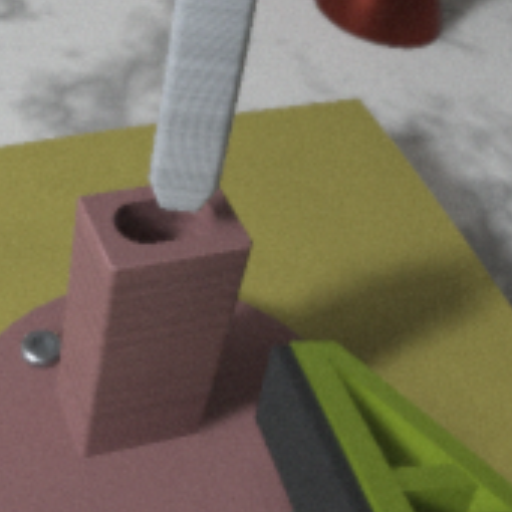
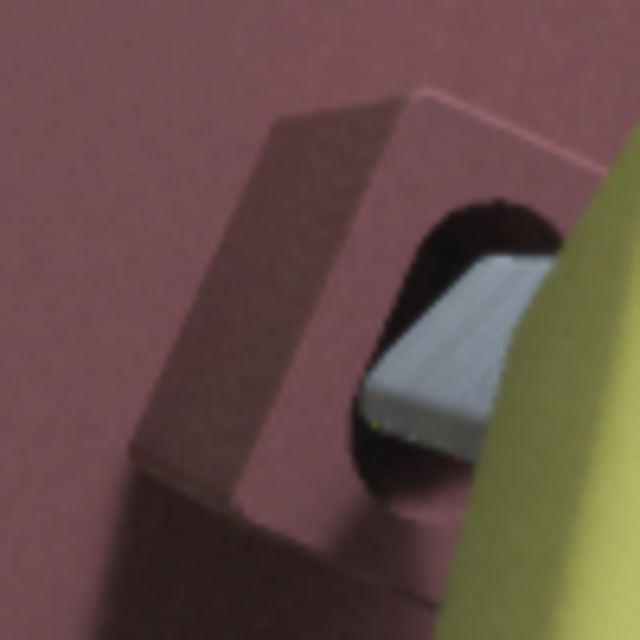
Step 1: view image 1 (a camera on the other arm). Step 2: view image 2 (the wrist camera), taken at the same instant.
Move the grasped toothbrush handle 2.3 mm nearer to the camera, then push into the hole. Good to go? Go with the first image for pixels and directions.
Not yet. That move goes the wrong way. Roll the grasped toothbrush handle 22 degrees anticlockwise, as seen from its back end. Move the grasped toothbrush handle 2.3 mm further from the camera. Then push it straight in.
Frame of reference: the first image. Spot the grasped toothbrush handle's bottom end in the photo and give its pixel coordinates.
[179, 205]
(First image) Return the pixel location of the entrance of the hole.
[165, 218]
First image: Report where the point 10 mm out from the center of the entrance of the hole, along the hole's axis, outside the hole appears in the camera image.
[175, 159]
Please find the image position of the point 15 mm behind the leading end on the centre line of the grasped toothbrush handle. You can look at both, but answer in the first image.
[197, 109]
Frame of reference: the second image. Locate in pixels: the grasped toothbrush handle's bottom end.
[426, 340]
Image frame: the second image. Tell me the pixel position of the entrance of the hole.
[465, 358]
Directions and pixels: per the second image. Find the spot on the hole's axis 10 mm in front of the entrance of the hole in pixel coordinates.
[512, 367]
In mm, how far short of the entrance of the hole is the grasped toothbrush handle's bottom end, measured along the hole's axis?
4.7 mm
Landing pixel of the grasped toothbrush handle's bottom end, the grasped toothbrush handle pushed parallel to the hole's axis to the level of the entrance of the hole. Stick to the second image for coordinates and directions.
[406, 336]
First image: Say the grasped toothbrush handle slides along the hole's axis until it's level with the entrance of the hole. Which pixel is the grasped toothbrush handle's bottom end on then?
[174, 233]
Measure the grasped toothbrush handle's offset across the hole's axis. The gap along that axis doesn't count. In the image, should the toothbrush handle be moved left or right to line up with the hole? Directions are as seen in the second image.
Right
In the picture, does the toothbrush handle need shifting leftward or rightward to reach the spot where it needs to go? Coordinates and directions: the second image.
It needs shifting rightward.
